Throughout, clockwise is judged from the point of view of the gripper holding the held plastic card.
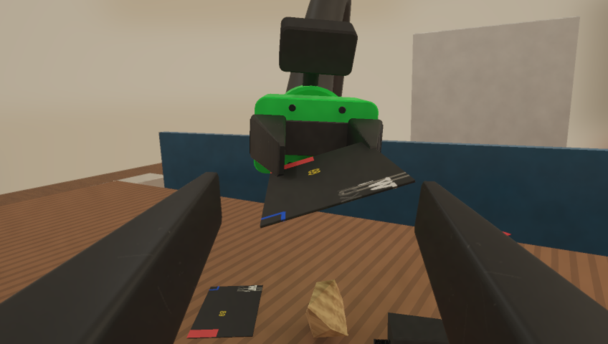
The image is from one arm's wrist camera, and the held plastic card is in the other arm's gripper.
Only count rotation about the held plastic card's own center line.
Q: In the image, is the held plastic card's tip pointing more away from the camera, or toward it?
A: toward
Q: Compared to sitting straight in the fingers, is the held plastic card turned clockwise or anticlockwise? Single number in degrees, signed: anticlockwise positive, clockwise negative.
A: -19
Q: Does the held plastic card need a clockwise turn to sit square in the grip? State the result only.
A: no
